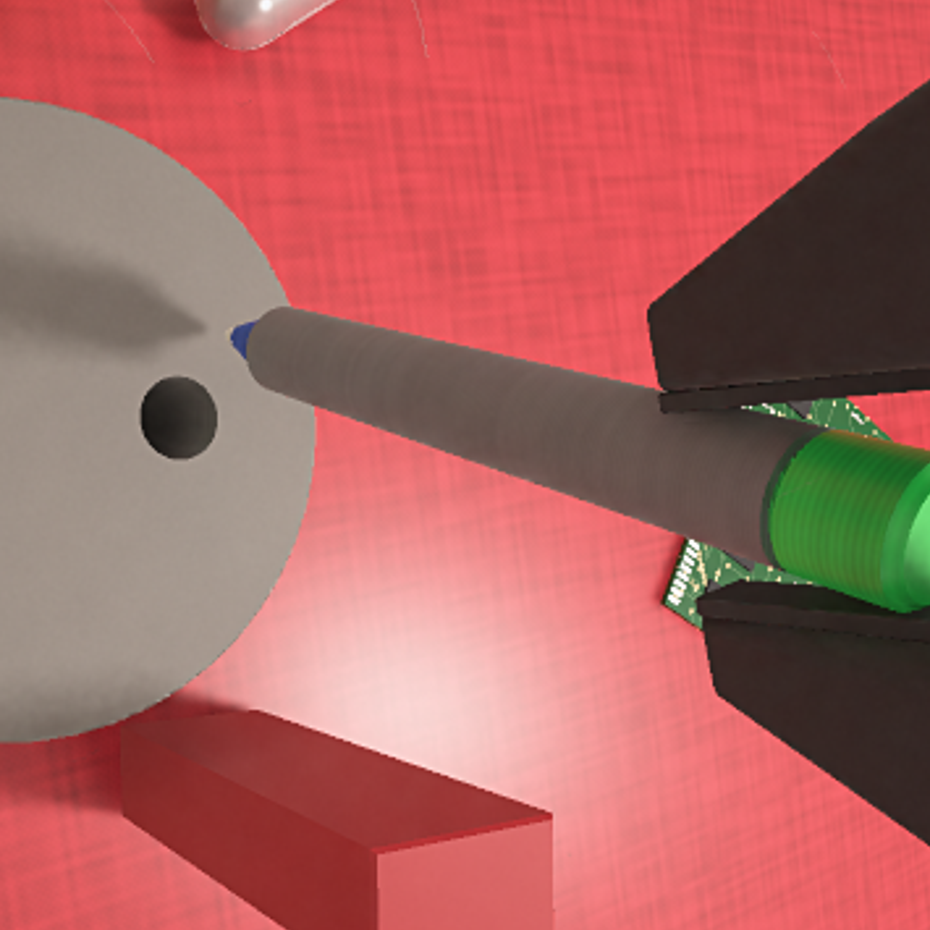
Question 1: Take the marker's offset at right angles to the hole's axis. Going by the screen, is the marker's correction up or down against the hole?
The correction is down on the screen.
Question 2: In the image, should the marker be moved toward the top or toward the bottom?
Bottom
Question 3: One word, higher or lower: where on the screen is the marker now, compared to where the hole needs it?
higher
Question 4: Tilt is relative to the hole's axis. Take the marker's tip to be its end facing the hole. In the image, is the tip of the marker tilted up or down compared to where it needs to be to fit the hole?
up
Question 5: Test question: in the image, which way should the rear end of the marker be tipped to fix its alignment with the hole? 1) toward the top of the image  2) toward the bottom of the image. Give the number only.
1
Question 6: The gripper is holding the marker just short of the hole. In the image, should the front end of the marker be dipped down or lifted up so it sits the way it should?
down
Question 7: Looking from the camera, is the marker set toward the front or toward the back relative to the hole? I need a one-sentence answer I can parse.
It is set toward the back.
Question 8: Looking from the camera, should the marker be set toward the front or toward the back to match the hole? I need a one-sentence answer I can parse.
It should be set toward the front.
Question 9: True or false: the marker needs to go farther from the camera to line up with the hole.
False
